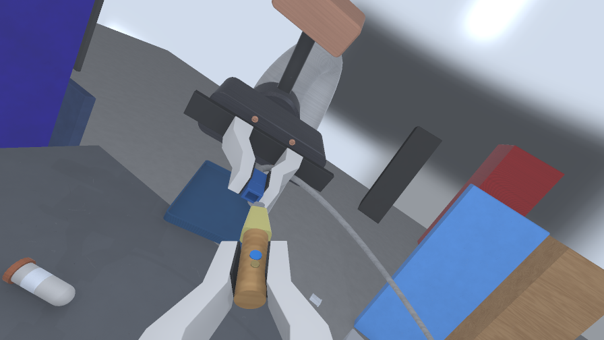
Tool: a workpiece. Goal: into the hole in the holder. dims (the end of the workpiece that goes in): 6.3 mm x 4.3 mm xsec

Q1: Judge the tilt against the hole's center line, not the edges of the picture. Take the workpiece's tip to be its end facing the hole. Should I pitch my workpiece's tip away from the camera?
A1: No.
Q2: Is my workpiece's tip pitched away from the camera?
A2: Yes.
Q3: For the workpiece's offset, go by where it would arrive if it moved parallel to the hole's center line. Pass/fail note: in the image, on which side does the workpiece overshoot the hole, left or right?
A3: Right
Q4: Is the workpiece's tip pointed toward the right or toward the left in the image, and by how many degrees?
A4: Toward the left, 4°
